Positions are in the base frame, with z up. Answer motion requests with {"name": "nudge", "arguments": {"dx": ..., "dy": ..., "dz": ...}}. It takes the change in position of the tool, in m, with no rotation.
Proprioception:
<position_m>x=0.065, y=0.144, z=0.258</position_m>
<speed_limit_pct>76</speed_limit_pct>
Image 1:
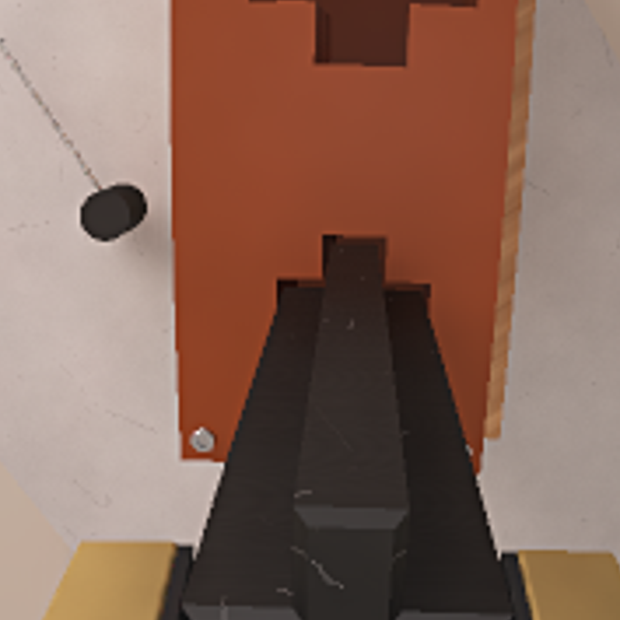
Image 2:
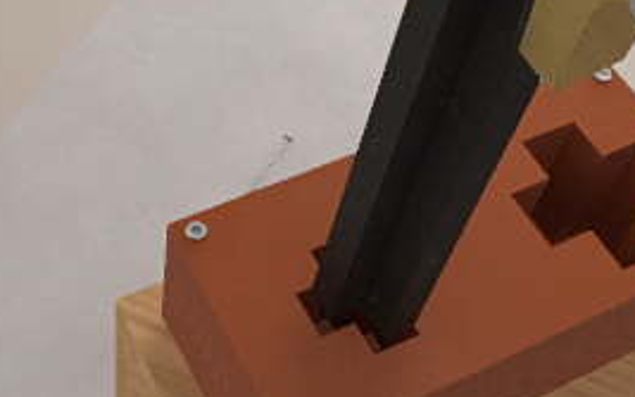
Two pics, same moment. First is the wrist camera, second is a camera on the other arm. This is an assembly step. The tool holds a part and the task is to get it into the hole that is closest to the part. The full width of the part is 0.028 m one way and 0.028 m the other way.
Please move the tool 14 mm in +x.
{"name": "nudge", "arguments": {"dx": 0.014, "dy": 0.000, "dz": 0.000}}

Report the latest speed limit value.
76%
